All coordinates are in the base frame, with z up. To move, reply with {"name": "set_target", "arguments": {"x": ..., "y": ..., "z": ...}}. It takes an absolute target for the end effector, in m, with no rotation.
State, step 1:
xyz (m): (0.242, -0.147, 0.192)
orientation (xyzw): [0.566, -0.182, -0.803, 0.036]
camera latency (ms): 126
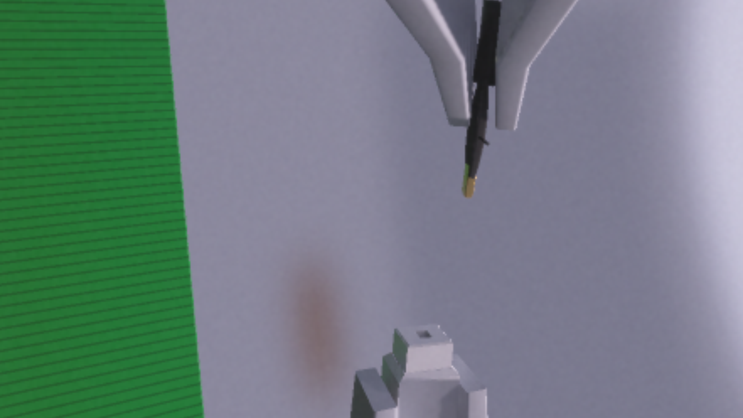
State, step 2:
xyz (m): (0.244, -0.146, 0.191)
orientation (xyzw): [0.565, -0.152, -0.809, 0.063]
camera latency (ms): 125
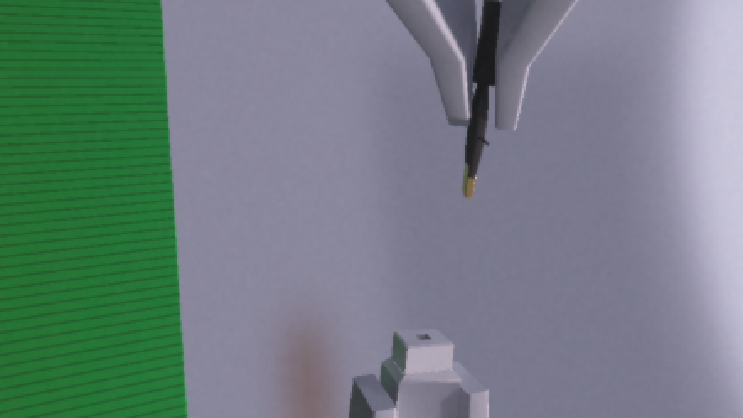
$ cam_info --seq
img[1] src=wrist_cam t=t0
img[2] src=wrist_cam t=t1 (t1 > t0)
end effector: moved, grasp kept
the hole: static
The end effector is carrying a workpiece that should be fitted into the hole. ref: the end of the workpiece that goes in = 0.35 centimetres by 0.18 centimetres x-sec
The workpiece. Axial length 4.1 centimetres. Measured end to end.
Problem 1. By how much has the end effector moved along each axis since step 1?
(0.002, 0.001, -0.001)

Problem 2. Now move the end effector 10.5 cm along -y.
{"name": "set_target", "arguments": {"x": 0.244, "y": -0.251, "z": 0.191}}
